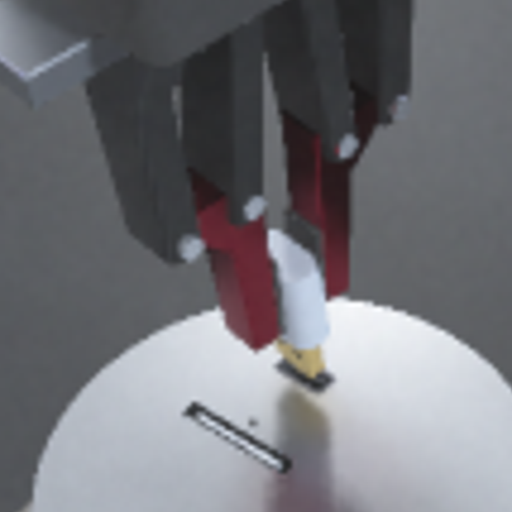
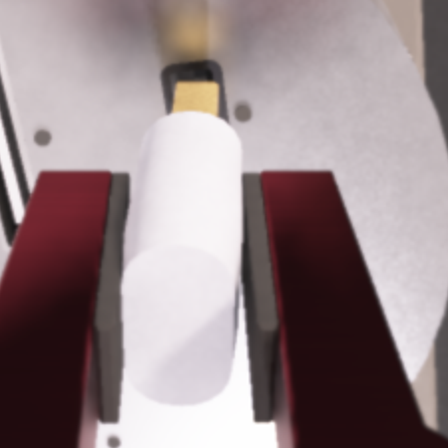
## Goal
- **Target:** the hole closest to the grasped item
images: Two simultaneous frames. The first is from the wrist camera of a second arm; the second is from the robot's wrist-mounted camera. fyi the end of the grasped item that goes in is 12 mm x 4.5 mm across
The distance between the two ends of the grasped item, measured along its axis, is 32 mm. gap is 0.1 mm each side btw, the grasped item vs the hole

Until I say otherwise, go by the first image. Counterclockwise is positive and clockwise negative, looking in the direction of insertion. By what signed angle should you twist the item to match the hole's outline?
+8°
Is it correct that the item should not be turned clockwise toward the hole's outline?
Yes
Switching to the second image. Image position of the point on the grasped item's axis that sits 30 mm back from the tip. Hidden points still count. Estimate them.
(180, 311)
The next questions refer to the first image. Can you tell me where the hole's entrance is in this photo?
(305, 373)
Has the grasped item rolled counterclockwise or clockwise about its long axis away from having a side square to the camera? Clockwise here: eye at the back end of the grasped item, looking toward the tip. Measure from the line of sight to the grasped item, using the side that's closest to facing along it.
counterclockwise
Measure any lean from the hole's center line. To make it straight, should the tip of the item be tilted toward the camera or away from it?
The tip should be tilted 2° toward the camera.
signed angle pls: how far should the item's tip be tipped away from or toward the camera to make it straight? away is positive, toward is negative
-2°
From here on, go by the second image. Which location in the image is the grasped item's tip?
(197, 130)
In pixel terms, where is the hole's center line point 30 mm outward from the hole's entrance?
(200, 285)
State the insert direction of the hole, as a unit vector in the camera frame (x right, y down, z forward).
[0.00, -0.43, 0.90]
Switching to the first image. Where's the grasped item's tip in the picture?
(300, 358)
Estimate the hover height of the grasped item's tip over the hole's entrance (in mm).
4 mm
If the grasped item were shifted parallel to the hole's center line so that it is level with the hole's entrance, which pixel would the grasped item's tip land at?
(302, 371)
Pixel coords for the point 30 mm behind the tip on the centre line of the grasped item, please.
(282, 263)
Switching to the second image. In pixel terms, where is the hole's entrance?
(198, 118)
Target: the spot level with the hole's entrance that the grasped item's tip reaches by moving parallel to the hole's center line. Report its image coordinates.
(196, 112)
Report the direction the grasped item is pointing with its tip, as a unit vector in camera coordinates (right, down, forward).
[0.06, -0.44, 0.90]
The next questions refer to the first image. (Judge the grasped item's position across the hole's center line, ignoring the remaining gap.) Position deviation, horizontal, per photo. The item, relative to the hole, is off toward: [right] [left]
Left
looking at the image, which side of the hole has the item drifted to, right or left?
left
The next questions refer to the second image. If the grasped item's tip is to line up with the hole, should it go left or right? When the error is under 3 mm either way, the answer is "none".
none
